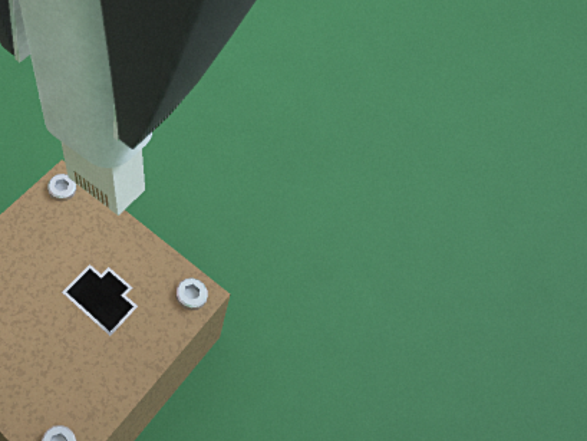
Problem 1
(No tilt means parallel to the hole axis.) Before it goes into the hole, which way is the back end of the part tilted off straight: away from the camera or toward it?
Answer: The back end is tilted 4° away from the camera.
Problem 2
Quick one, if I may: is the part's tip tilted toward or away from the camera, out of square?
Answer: Toward
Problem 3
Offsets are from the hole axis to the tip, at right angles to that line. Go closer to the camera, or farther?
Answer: Closer.
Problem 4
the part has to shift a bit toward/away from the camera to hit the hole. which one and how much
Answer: toward, 4 mm
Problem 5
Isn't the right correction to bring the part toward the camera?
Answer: Yes
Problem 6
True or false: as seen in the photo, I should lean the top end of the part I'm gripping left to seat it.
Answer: False
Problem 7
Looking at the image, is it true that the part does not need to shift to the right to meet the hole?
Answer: Yes
